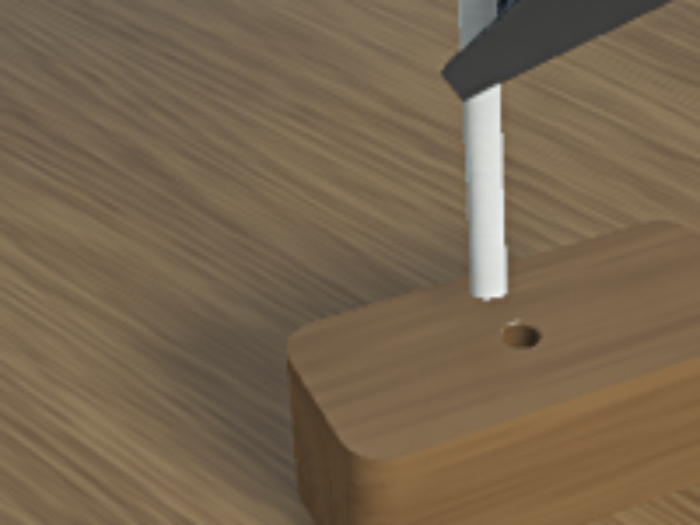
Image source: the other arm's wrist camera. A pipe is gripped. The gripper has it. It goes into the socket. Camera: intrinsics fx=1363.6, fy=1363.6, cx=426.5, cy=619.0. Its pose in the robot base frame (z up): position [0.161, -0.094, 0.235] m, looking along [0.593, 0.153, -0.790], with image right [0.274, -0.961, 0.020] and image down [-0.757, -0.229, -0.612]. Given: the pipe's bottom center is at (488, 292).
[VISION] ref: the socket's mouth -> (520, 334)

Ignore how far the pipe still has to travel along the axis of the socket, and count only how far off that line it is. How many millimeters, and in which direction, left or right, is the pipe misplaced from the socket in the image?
7.5 mm, left

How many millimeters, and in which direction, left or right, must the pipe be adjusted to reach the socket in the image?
7.5 mm, right

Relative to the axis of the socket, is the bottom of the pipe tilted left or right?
Right

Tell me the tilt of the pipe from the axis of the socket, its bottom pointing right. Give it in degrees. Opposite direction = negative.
6.2

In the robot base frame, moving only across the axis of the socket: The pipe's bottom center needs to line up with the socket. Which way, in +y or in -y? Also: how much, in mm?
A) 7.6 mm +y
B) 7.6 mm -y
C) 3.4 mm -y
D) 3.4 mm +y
B

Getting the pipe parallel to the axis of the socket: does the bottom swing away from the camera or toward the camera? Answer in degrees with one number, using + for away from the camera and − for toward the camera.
17.8

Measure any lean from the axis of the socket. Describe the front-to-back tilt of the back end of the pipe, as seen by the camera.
Leaning away from the camera

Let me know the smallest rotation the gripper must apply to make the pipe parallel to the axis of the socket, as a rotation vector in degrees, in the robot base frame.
[10, -16, 0]

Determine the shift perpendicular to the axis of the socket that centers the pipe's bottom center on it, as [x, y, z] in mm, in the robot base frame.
[0.0, -7.6, 0.0]
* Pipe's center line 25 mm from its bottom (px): (484, 171)
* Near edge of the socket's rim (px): (520, 347)
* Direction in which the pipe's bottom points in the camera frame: [0.06, 0.83, 0.56]
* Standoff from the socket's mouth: 9.5 mm
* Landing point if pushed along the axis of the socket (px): (486, 327)
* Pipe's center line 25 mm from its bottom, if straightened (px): (496, 189)
